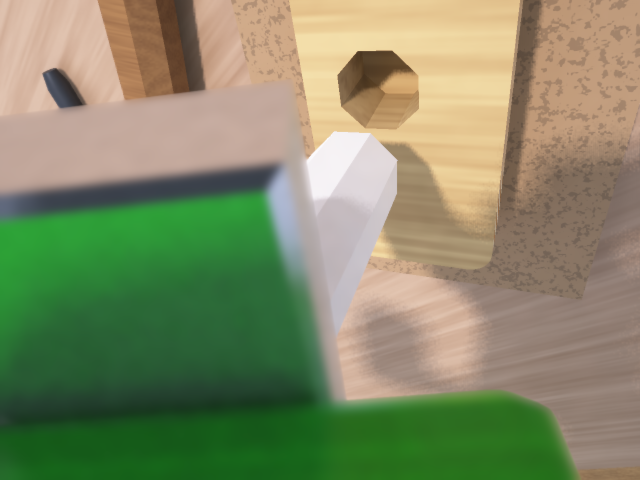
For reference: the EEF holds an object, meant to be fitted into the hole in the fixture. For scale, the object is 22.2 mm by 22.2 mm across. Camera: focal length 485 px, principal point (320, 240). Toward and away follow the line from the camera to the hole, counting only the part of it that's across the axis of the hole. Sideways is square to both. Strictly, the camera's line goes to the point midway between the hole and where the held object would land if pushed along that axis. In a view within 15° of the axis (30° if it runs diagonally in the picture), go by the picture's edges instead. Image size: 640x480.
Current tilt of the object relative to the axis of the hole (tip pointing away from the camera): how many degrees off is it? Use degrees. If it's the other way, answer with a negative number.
8.9
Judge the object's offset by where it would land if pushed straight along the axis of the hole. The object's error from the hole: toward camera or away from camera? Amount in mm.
Away from camera, 10 mm.
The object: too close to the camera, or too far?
Too far
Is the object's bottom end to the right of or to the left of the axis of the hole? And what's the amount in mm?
Right, 5 mm
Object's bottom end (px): (353, 174)
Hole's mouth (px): (377, 91)
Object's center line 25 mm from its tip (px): (323, 223)
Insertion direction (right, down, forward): [0.35, -0.65, 0.68]
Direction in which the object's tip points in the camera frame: [0.32, -0.53, 0.79]
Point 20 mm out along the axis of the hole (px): (356, 127)
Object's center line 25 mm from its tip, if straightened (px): (320, 236)
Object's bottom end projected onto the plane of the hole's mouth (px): (378, 128)
